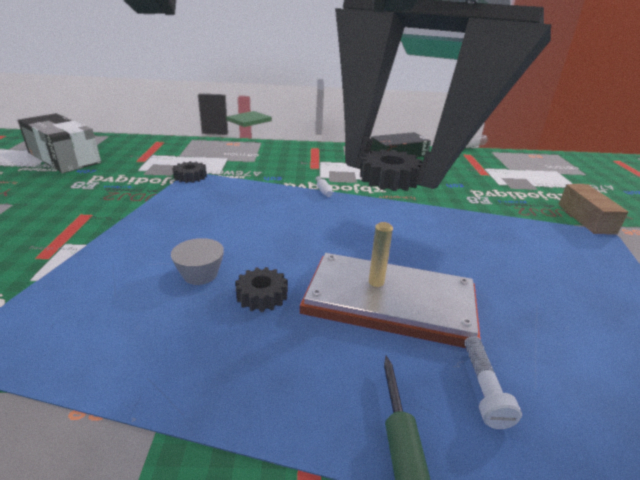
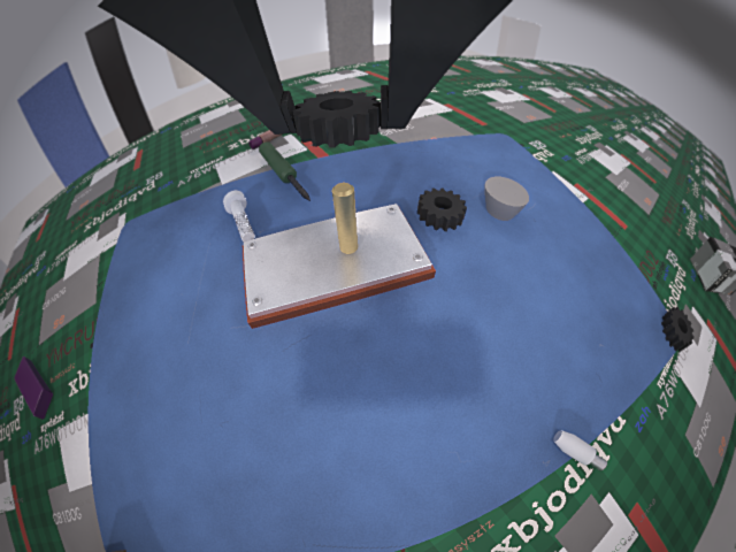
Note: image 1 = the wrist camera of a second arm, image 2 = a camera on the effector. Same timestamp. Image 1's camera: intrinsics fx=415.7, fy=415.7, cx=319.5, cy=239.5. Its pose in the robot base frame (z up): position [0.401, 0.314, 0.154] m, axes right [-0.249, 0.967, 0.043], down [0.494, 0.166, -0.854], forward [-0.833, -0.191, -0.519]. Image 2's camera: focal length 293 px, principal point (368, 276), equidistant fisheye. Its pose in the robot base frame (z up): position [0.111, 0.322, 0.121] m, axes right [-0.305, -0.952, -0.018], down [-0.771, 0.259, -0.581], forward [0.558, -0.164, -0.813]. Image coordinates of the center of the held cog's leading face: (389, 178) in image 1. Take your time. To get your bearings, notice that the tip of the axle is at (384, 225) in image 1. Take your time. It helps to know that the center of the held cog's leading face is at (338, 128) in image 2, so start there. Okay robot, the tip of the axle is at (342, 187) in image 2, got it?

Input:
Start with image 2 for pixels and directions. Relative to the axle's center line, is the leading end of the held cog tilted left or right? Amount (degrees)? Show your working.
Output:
Leading end at (338, 128)
10 mm back along its center line: (336, 102)
If it were straight, that would be at (336, 102)
The difference has a component of 0.0 px left
At about 2.96 px/mm, that's 0.0 / 2.96 = 0.0 mm
Its tail end leans asin(0.0 / 10) = 0° that way
Final answer: 0°

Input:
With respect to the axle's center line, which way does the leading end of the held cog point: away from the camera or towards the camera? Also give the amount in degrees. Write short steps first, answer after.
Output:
Leading end at (338, 128)
10 mm back along its center line: (336, 102)
If it were straight, that would be at (336, 102)
The difference has a component of 0.0 px towards the camera
At about 0.97 px/mm, that's 0.0 / 0.97 = 0.0 mm
Its tail end leans asin(0.0 / 10) = 0° that way
Final answer: 0°
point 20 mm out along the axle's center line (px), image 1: (389, 190)
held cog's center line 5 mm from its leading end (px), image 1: (391, 169)
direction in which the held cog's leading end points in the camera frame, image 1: [-0.04, 0.85, 0.52]
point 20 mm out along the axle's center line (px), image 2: (338, 144)
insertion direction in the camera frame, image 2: [0.02, 0.58, 0.81]
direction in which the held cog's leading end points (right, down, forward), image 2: [0.02, 0.58, 0.81]
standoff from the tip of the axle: 26.4 mm
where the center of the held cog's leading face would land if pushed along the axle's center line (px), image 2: (343, 185)
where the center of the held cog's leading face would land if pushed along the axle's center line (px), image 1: (383, 225)

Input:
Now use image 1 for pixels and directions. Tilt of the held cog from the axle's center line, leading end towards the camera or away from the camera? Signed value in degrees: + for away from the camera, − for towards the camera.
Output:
0
